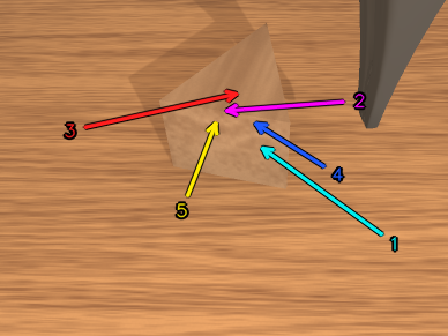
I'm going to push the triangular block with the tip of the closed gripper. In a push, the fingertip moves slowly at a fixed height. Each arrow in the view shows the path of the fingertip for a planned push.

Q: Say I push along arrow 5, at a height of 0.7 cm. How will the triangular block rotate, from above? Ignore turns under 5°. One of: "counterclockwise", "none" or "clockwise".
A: clockwise
